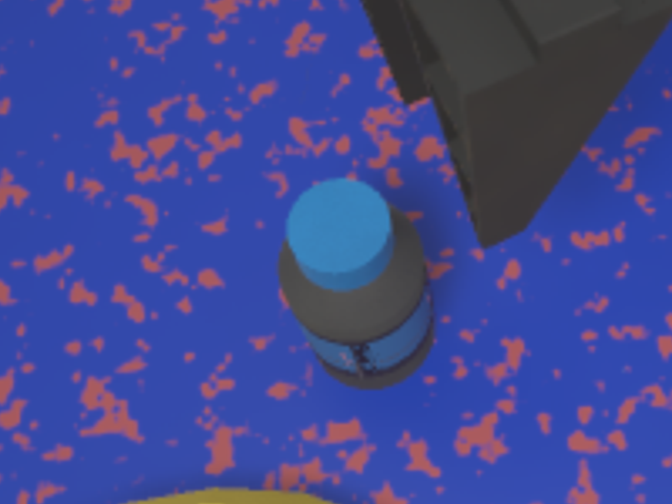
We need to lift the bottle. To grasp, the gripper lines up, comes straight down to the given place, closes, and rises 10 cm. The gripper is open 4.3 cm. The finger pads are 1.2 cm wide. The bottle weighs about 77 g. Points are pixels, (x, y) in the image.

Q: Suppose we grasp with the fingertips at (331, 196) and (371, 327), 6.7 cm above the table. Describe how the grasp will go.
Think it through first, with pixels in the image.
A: Way in: clear.
The fingers overlap it by 2.2 cm from their tips.
Width at the pads: 3.6 cm
Once gripped, the pads press on it about 30° from head-on.
Weight: about 77 g
Center of mass: (360, 288), 0.0 cm horizontally from the middle of where it's gripped
The pads can hold that.
Answer: It's held firmly, and lifts cleanly.
